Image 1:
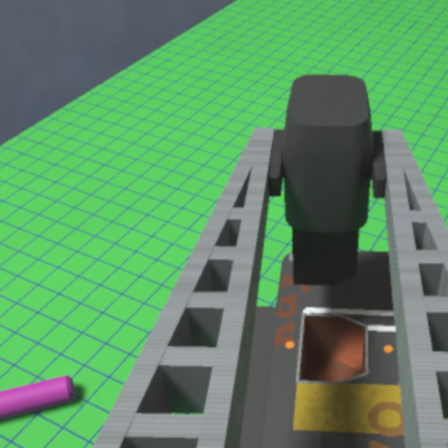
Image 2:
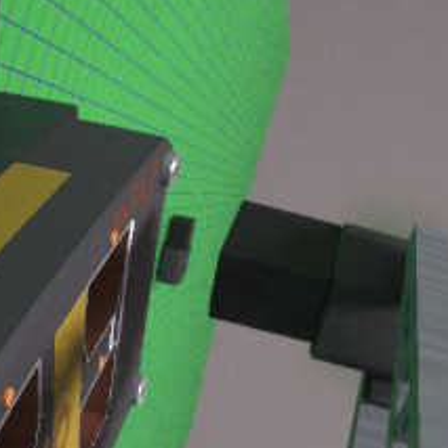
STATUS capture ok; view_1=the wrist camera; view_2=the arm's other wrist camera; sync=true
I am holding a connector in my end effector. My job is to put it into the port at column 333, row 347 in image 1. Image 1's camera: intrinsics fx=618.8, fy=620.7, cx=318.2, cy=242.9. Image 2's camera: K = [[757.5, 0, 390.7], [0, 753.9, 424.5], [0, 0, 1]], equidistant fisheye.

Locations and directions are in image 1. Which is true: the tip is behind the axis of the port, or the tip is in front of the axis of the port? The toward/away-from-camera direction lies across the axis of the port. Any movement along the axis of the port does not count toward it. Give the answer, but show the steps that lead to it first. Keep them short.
Image 1: tip at [325, 257], port at [333, 347]
Image 2: tip at [223, 260], port at [105, 295]
Let g be the gap along the axis, d the offset away from image 1's camera, and s the offset to the right in image 1
s ≈ -2.4 mm
In image 1 it looks 20.7 mm out along the axis: 0.63 g + 0.78 d + 0.01 s = 20.7
In image 2 it looks 17.3 mm out along the axis: 0.98 g + 0.18 d + 0.13 s = 17.3
Solving: g = 15.4 mm, d = 14.2 mm
So: behind
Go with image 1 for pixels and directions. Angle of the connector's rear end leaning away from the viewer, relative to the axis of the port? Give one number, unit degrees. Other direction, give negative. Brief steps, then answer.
If it were straight, the connector would be seen about 47° from end-on
It's seen about 47° from end-on
Its rear end leans 47 - 47 = 0°
So: 0
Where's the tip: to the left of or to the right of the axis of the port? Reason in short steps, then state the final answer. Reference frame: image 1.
Tip at [325, 257], port at [333, 347]
Gap along the axis ≈ 15.5 mm
Pushed straight in, it lands at [324, 302]
Its miss has a component of 10.0 px to the left
Scale that way ≈ 4.1 px/mm
Offset = 10.0 / 4.1 = 2.4 mm
So: left
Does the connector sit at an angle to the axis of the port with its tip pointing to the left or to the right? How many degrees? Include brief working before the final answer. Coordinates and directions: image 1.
Tip at [325, 257]
30 mm back along its center line: [327, 149]
If it were straight, that would be at [327, 149]
The difference has a component of 0.5 px to the right
At about 4.91 px/mm, that's 0.5 / 4.91 = 0.1 mm
Its rear end leans asin(0.1 / 30) = 0° that way
So: 0 degrees
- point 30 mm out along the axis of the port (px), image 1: [336, 253]
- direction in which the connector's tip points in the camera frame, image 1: [-0.01, 0.75, 0.66]
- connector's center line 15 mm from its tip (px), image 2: [311, 283]
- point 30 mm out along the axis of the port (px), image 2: [294, 342]
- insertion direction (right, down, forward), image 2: [-0.95, -0.24, -0.18]
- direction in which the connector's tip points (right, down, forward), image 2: [-0.95, -0.24, -0.19]
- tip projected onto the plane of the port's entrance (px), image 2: [134, 239]
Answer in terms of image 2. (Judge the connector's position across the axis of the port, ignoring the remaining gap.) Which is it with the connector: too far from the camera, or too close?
Too far from the camera, 10.6 mm.
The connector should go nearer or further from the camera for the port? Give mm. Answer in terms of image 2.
Nearer, 10.6 mm.
